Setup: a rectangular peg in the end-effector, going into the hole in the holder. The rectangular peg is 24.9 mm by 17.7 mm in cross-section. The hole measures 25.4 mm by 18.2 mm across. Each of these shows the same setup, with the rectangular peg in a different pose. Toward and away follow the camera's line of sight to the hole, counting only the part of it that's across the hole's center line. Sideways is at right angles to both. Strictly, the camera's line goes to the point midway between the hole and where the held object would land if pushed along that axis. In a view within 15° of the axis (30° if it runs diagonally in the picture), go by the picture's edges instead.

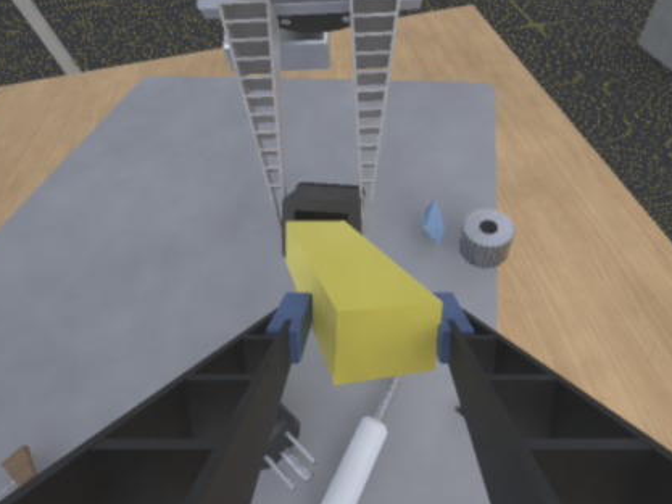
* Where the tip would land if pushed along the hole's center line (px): (320, 230)

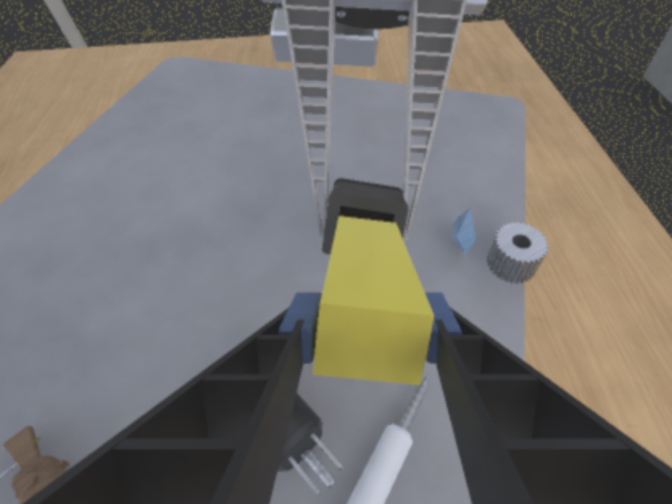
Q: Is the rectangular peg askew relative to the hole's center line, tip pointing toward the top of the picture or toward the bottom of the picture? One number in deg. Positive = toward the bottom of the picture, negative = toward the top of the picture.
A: -1
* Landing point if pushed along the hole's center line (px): (365, 233)

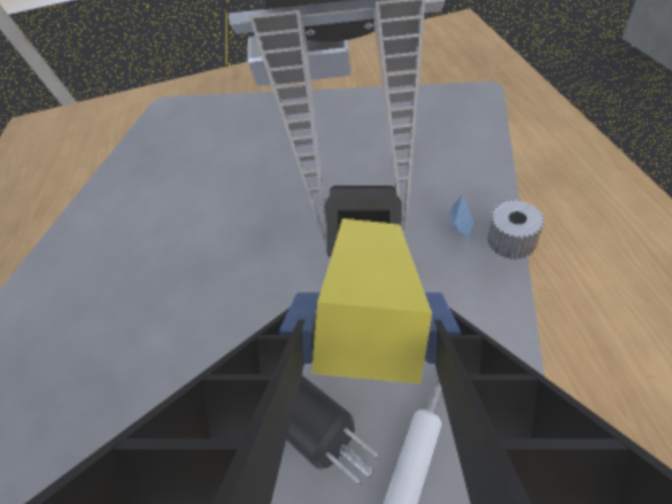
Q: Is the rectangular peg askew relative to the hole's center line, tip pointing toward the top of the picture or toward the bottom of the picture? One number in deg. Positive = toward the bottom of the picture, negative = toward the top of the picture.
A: -1
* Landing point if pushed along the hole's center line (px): (368, 230)

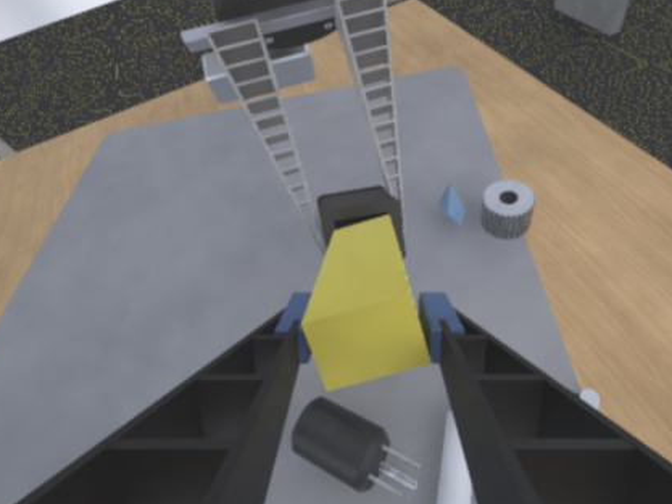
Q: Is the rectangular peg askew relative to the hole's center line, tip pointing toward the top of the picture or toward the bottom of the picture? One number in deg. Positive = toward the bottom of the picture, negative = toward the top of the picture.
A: -1
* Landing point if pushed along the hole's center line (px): (364, 235)

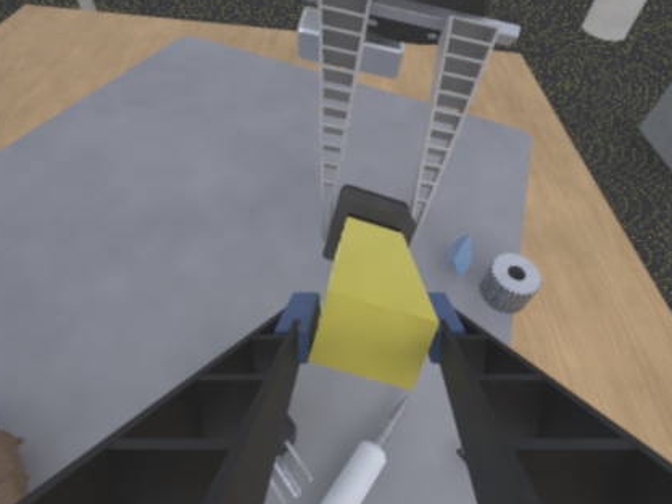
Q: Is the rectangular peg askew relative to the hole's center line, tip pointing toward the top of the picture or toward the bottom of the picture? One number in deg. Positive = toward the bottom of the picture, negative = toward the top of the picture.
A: 0
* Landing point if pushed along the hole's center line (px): (368, 239)

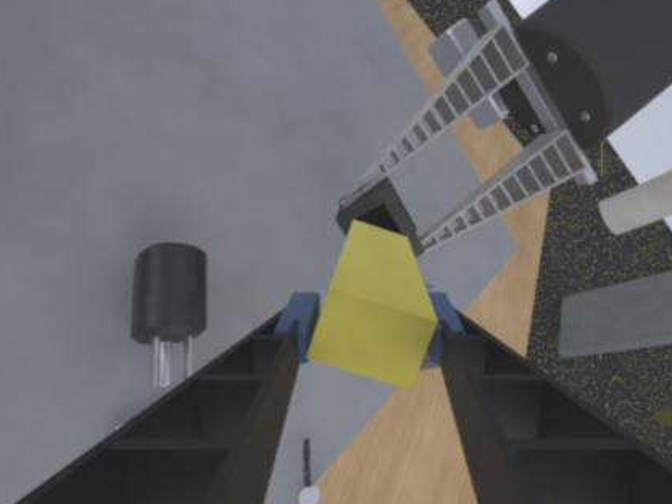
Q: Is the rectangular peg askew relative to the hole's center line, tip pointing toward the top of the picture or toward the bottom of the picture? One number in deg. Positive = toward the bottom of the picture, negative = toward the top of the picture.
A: 2
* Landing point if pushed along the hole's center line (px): (373, 237)

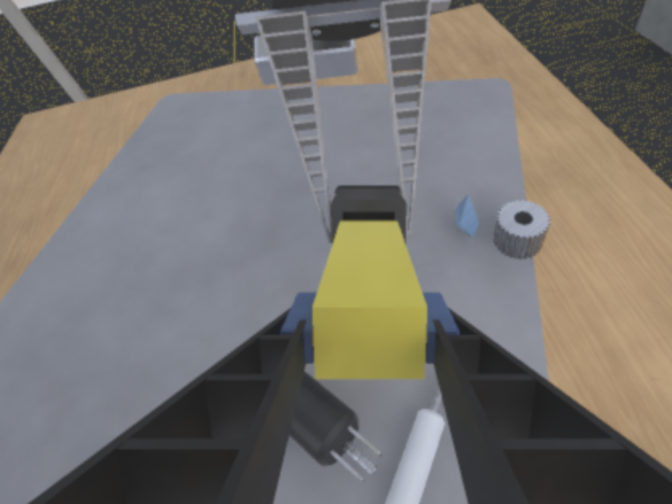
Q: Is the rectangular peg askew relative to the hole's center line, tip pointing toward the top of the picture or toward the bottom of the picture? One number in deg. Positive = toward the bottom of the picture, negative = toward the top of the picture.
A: 0
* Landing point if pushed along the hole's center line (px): (368, 229)

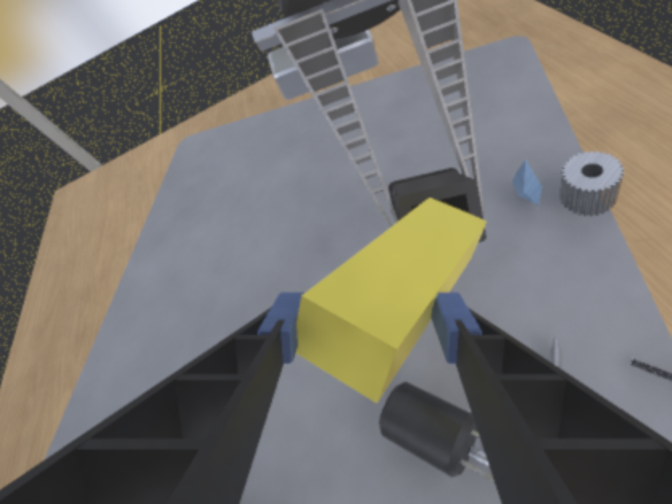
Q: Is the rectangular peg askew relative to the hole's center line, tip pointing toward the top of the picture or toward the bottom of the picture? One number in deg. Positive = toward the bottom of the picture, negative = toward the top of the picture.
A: -7
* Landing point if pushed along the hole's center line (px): (442, 219)
